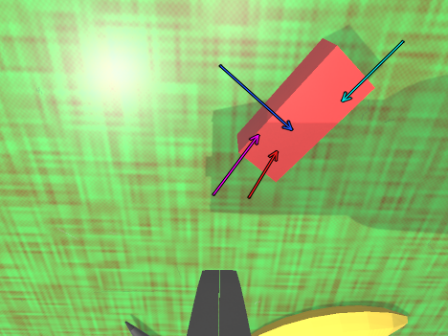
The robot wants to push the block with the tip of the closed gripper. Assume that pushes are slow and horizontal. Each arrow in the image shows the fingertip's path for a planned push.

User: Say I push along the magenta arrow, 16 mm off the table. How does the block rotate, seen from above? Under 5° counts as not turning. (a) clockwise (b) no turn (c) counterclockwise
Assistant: a
